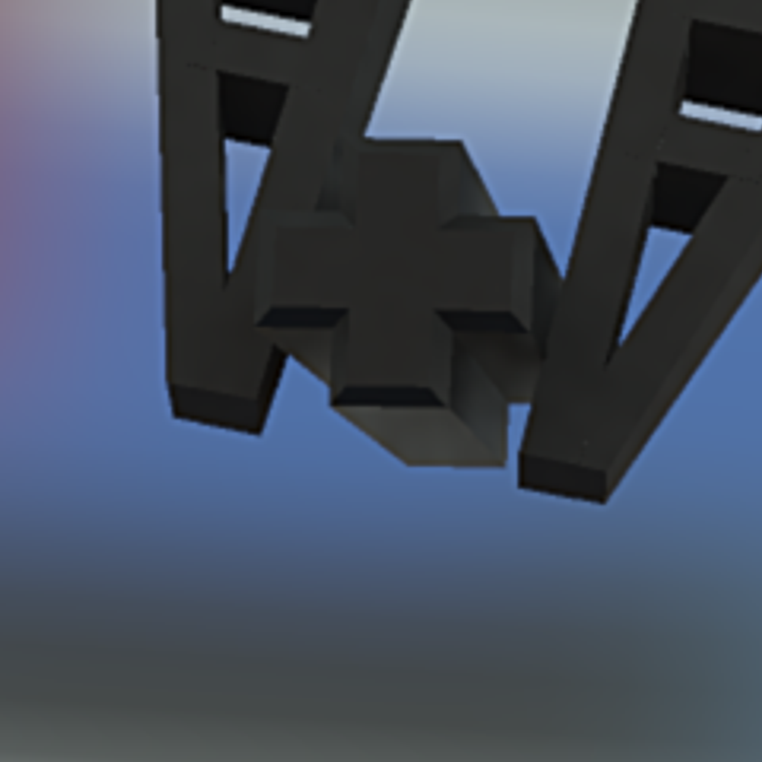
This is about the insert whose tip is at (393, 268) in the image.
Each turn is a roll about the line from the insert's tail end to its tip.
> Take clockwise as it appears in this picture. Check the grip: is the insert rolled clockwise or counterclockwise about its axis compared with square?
counterclockwise
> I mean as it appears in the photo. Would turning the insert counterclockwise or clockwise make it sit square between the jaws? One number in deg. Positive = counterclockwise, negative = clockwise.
-10
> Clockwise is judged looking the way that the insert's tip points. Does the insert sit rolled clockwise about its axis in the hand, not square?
yes
